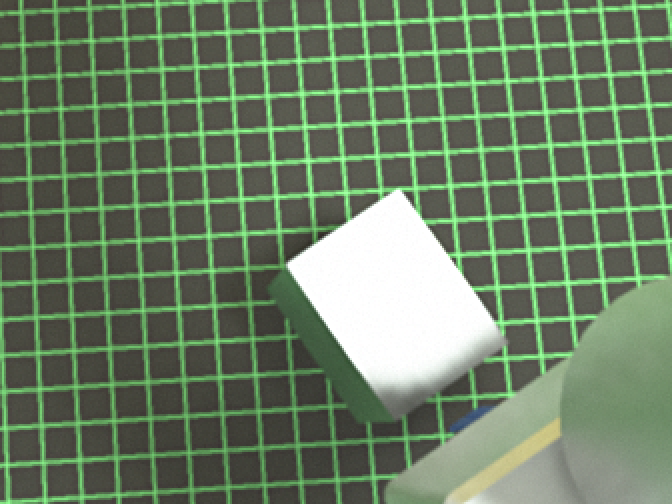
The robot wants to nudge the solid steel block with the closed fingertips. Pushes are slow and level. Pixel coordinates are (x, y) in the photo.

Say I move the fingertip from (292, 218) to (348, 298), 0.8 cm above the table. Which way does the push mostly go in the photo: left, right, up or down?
down

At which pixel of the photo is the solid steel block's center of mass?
(377, 313)

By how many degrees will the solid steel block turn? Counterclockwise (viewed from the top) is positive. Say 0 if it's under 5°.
0
